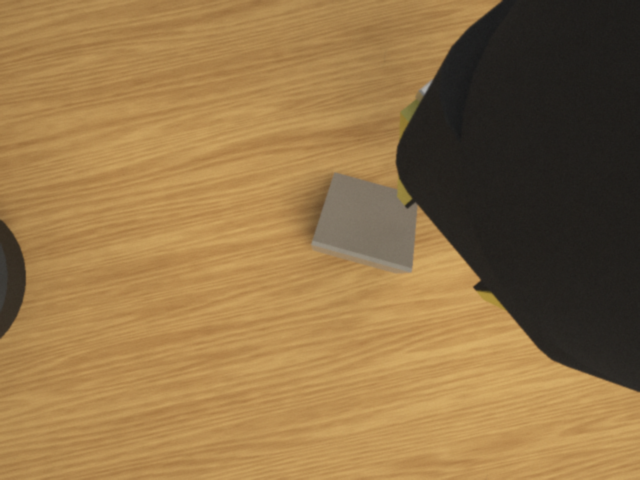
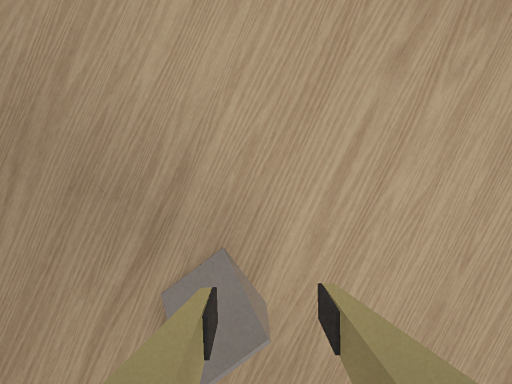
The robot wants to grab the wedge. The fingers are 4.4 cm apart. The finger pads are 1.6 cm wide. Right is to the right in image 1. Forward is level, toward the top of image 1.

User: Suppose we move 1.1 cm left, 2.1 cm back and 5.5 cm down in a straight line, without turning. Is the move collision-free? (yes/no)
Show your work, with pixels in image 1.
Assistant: Path of the gripper's tip: [453, 236] to [408, 283]
Height above the table: 5.6 cm to 0.1 cm
After 2.7 cm, a finger hits the wedge at [389, 233].
Answer: no
